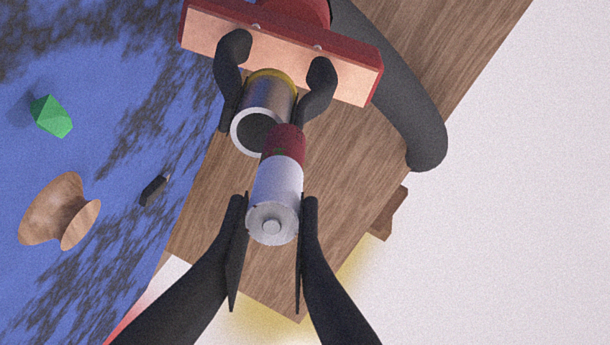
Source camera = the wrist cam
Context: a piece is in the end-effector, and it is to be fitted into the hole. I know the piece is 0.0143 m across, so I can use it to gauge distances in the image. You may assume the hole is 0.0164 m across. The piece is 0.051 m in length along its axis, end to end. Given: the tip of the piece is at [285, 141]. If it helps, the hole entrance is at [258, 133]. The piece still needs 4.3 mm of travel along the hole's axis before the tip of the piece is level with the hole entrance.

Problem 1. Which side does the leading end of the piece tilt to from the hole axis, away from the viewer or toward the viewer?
away

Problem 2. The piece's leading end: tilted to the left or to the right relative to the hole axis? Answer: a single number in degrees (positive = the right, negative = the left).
0
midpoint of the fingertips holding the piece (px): [275, 212]
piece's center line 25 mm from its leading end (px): [280, 176]
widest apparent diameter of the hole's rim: 45 px
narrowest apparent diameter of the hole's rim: 39 px
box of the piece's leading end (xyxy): [265, 122, 305, 159]
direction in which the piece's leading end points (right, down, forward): [0.03, -0.49, 0.87]
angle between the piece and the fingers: 0°
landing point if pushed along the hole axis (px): [286, 135]
